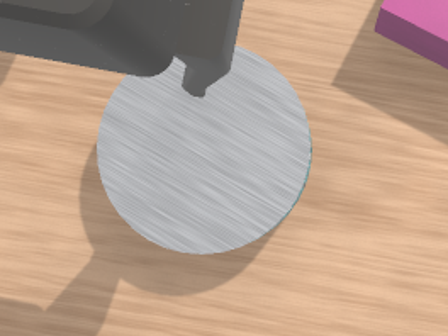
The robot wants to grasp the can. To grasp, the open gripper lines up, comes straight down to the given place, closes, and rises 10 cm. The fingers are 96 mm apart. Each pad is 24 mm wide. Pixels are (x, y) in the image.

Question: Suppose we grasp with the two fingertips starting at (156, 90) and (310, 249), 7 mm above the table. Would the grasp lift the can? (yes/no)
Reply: no
